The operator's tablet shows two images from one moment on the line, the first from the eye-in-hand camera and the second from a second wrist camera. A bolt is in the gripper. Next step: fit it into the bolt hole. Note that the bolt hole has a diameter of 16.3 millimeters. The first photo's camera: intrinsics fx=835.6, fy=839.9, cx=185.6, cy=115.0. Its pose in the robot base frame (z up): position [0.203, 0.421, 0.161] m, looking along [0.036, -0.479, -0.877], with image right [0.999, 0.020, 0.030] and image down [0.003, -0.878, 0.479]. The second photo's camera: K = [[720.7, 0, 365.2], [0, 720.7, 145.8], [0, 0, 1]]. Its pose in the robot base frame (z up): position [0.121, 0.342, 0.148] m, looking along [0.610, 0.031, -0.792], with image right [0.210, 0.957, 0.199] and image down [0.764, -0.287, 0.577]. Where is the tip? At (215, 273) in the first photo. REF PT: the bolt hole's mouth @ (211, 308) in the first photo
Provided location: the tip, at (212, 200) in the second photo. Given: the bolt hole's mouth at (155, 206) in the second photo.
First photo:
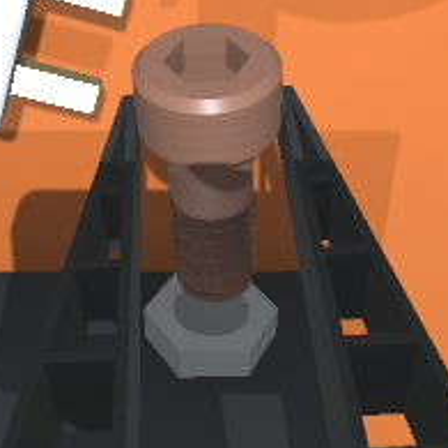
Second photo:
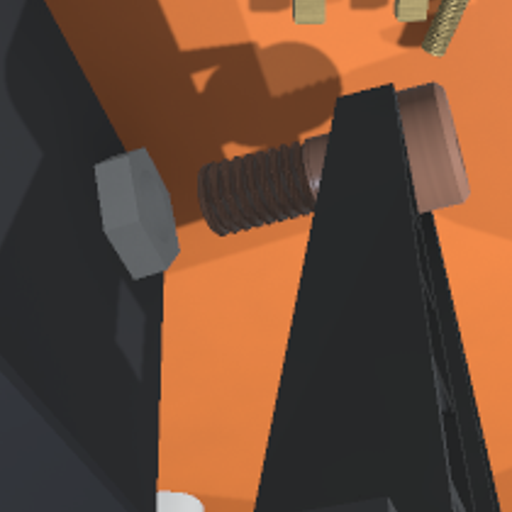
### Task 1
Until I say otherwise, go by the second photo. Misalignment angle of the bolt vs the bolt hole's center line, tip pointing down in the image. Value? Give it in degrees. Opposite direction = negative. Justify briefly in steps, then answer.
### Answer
Tip at (212, 200)
50 mm back along its center line: (446, 142)
If it were straight, that would be at (440, 131)
The difference has a component of 11.4 px down in the image
At about 4.88 px/mm, that's 11.4 / 4.88 = 2.3 mm
Its back end leans asin(2.3 / 50) = 3° that way, so its tip points up in the image
Answer: -3
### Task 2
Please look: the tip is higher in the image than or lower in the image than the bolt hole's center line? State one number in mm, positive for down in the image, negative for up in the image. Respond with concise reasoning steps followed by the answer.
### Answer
Tip at (212, 200), bolt hole at (155, 206)
Gap along the axis ≈ 12.3 mm
Pushed straight in, it lands at (155, 217)
Its miss has a component of 10.8 px down in the image
Scale that way ≈ 4.76 px/mm
Offset = 10.8 / 4.76 = 2.3 mm
Answer: +2.3
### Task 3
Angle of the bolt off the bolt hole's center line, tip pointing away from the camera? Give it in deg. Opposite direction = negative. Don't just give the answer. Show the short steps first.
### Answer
If it were straight, the bolt would be seen about 79° from end-on
It's seen about 69° from end-on
Its back end leans 79 - 69 = 10° closer to the camera, so its tip points farther from the camera
Answer: +10
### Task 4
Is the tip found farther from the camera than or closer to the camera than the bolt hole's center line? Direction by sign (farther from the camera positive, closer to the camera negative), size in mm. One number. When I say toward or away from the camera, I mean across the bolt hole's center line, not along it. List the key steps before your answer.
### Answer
The second photo: tip at (212, 200), bolt hole at (155, 206)
The first photo: tip at (215, 273), bolt hole at (211, 308)
Let g be the gap along the axis, d the offset away from the second photo's camera, and s the offset downward in the second photo
s ≈ 2.3 mm
In the second photo it looks 11.2 mm out along the axis: 0.97 g + 0.26 d = 11.2
In the first photo it looks 0.5 mm across the axis (right is positive): 0.54 d + 0.84 s = 0.5
Solving: g = 12.3 mm, d = -2.7 mm
Answer: -2.7
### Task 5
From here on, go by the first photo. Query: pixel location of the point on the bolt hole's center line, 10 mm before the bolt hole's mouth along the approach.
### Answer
(212, 271)
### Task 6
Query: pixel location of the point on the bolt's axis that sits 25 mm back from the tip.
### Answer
(211, 182)
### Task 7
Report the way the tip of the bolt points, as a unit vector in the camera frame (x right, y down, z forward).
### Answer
[0.05, 0.78, 0.62]
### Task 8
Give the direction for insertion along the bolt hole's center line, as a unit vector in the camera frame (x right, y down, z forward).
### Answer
[-0.02, 0.88, 0.48]
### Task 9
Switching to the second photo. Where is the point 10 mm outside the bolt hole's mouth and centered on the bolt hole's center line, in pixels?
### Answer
(201, 192)
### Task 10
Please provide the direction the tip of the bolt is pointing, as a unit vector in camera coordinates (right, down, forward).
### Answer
[-0.96, 0.24, 0.15]
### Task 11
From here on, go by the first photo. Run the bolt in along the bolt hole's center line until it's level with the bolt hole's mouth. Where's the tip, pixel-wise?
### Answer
(213, 320)
